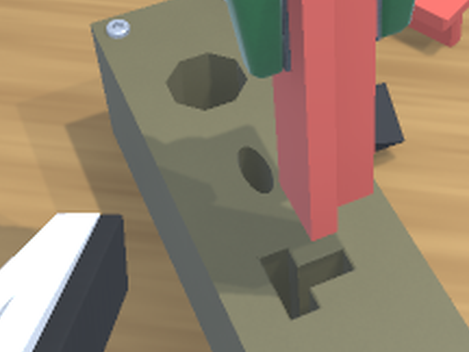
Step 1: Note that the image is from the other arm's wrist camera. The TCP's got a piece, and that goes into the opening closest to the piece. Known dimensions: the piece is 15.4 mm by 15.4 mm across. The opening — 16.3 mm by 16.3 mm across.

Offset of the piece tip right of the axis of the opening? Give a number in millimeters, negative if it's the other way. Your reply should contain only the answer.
4.4
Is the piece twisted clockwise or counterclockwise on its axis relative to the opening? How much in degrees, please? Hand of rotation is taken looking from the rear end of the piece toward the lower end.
0°
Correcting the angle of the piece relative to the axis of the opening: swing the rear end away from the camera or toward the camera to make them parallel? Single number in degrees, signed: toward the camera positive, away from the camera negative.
0
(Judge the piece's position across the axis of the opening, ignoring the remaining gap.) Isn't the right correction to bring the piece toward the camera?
Yes
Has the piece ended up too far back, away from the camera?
Yes
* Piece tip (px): (332, 201)
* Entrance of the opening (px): (312, 272)
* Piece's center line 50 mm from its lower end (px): (328, 10)
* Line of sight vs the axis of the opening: 35°
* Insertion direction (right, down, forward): [-0.02, 0.71, 0.70]
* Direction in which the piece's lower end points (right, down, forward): [-0.02, 0.71, 0.70]
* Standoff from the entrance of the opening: 17.6 mm
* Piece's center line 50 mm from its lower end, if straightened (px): (328, 10)
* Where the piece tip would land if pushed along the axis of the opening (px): (333, 255)
